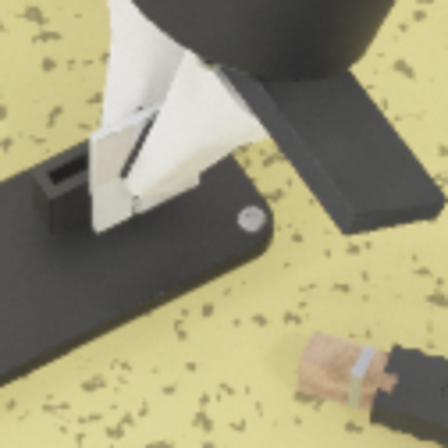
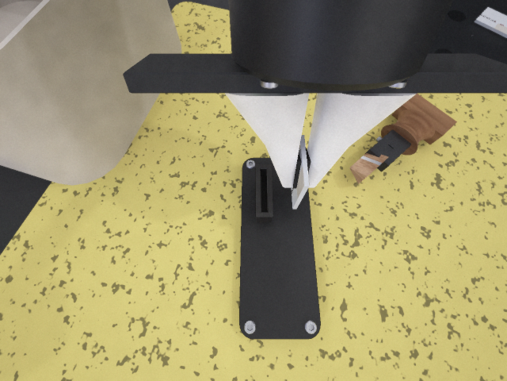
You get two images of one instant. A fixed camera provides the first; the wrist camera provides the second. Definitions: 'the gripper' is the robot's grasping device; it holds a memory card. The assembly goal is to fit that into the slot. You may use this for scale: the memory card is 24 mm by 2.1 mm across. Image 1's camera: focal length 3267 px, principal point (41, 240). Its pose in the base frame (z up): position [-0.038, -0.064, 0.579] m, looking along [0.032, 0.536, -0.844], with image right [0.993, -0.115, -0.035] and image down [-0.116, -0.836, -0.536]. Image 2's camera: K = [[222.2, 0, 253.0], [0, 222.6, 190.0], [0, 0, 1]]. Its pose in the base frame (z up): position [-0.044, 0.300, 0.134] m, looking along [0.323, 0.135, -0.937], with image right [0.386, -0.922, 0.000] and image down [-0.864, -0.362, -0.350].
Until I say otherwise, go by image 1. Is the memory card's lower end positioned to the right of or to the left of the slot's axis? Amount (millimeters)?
8 mm right
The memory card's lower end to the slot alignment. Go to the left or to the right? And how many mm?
8 mm left
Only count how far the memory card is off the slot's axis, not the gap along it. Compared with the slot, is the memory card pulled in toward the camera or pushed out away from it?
Pulled in
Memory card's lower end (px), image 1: (146, 204)
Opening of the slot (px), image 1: (104, 151)
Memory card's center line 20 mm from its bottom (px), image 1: (145, 148)
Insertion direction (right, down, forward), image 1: [0.04, 0.54, 0.84]
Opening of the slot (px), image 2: (264, 189)
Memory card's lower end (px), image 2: (293, 188)
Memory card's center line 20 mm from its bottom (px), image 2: (299, 171)
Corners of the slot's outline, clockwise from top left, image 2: (260, 168), (266, 168), (267, 211), (261, 211)
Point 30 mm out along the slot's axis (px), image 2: (267, 164)
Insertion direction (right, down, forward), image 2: [0.00, 0.35, 0.94]
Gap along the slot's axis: 0 mm
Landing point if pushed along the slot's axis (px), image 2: (292, 188)
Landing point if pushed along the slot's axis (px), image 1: (146, 205)
